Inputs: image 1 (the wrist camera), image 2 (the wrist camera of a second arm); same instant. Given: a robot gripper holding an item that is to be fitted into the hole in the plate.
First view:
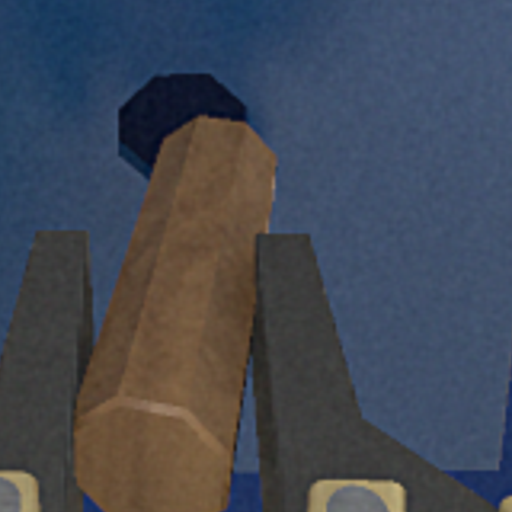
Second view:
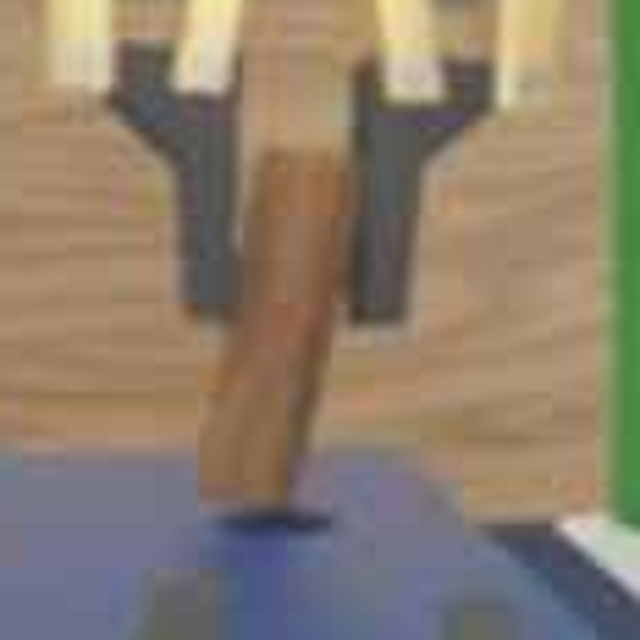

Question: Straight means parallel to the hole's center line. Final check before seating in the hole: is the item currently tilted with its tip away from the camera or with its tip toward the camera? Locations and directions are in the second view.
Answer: It is tilted with its tip 1.7° toward the camera.
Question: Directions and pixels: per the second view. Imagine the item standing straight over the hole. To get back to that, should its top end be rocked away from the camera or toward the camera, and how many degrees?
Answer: Toward the camera, 1.7 degrees.
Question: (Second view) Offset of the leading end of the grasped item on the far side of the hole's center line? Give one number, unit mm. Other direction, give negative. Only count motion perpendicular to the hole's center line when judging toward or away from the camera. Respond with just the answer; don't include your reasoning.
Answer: +3
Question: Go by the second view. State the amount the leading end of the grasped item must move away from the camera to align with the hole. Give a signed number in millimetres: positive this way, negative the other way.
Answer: -3
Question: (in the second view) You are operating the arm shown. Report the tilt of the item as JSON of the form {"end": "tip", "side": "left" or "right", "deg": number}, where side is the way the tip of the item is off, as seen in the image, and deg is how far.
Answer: {"end": "tip", "side": "left", "deg": 11.9}
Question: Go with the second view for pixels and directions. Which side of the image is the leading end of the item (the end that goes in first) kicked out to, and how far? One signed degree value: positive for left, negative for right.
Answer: 11.9°
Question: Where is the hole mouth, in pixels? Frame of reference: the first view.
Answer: [182, 131]
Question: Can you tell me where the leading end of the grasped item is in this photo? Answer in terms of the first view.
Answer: [218, 166]
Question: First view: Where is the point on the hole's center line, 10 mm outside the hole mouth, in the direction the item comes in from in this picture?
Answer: [187, 178]
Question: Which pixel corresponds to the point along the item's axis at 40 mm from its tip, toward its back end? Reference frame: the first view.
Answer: [159, 419]
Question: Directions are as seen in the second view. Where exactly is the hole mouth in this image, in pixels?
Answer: [277, 522]
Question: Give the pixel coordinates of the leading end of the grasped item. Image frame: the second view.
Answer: [242, 496]
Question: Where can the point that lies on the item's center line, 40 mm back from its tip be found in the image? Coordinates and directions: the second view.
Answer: [306, 194]
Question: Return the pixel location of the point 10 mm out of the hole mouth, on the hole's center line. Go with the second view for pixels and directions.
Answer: [277, 446]
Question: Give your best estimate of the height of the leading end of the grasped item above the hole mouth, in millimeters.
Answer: 3 mm
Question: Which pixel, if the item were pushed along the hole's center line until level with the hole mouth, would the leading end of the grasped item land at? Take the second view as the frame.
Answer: [242, 517]
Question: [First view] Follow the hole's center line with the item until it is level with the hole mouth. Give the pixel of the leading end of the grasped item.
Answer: [217, 153]
